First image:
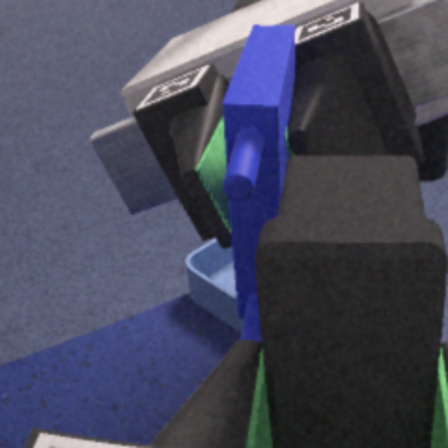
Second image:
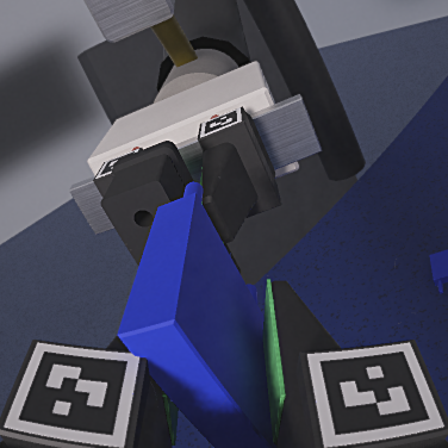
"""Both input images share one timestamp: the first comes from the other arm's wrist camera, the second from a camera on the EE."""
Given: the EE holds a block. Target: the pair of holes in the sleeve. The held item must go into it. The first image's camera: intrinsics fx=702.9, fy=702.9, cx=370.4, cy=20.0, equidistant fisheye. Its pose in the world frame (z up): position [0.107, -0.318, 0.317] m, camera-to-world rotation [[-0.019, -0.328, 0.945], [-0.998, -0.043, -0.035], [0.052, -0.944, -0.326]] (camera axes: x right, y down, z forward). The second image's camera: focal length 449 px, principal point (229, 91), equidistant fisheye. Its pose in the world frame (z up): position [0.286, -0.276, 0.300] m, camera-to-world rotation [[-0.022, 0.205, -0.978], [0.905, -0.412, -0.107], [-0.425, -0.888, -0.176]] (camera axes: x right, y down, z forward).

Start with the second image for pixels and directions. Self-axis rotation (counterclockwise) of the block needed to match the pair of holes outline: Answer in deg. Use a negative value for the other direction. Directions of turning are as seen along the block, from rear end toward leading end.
-1.1

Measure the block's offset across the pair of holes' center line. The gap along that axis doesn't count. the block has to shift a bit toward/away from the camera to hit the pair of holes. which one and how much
away, 10.4 mm

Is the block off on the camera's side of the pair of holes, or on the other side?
the camera's side

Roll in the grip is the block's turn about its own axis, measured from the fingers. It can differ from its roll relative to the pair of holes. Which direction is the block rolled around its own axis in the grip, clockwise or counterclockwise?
Counterclockwise

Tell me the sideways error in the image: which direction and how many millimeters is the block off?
Right, 12.3 mm

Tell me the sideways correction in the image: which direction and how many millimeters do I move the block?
Left, 12.3 mm

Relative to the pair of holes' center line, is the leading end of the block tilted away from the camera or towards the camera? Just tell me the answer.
Away

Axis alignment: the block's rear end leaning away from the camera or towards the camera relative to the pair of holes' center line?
Towards

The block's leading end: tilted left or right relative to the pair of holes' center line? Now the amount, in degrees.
0.7° right
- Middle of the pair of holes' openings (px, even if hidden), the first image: (351, 305)
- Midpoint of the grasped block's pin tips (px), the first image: (244, 283)
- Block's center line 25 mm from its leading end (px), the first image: (261, 194)
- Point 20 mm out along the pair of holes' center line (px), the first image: (351, 233)
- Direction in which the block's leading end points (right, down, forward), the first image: [0.03, 0.31, -0.95]
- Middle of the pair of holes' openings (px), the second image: (172, 267)
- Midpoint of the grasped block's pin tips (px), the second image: (222, 242)
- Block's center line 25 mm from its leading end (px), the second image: (221, 305)
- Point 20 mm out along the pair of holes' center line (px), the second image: (163, 318)
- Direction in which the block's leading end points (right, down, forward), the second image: [0.00, -0.22, 0.98]
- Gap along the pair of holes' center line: 1.0 mm
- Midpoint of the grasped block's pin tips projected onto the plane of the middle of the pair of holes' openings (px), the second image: (223, 240)
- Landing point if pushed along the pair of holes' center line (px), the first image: (243, 286)

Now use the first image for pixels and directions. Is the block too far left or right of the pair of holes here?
left
